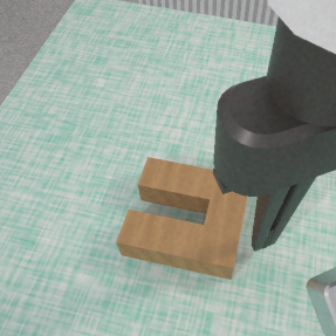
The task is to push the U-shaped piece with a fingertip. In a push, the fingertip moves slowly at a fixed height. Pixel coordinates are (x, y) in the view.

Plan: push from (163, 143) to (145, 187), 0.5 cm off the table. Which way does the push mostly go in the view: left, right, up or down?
down

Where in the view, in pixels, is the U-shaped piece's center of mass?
(191, 216)

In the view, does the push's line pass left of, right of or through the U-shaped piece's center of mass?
Left of it

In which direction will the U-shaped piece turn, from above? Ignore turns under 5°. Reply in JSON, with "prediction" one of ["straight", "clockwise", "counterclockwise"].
{"prediction": "counterclockwise"}
